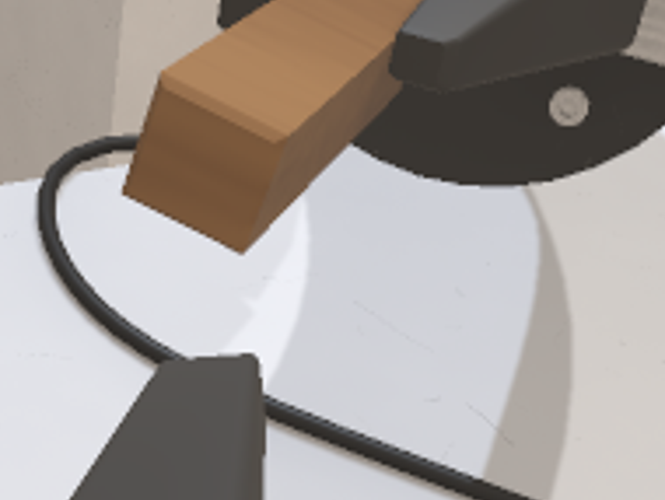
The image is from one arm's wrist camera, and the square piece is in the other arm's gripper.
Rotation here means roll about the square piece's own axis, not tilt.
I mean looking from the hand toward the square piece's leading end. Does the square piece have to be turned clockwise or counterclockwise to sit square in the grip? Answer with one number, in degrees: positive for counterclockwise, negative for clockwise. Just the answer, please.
-10.4
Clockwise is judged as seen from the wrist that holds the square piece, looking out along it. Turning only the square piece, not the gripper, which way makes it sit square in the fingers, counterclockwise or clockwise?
Clockwise
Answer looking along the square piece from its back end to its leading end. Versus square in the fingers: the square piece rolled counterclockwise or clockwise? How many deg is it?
Counterclockwise, 10.4 degrees
